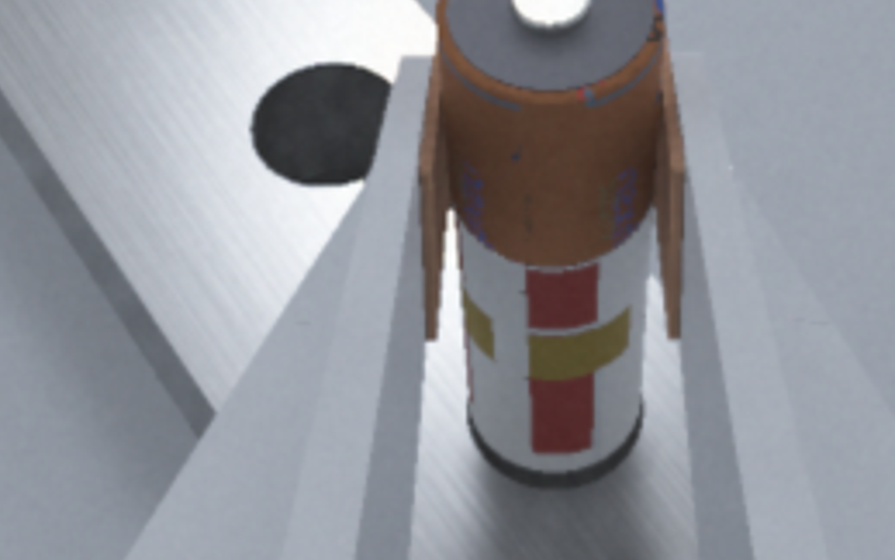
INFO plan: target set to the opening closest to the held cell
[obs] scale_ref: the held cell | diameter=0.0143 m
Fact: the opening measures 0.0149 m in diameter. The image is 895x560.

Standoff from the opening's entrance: 1.8 mm
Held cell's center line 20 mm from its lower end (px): (553, 266)
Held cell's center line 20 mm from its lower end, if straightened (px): (554, 264)
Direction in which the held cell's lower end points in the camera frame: [0.01, 0.60, 0.80]
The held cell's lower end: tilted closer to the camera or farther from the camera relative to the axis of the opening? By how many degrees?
0°
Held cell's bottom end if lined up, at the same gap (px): (554, 397)
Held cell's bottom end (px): (554, 395)
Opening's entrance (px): (554, 408)
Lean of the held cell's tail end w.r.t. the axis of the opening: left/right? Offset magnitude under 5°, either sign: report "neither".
neither
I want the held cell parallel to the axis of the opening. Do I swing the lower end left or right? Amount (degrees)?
0°
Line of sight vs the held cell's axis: 28°
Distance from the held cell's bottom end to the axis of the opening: 0.2 mm
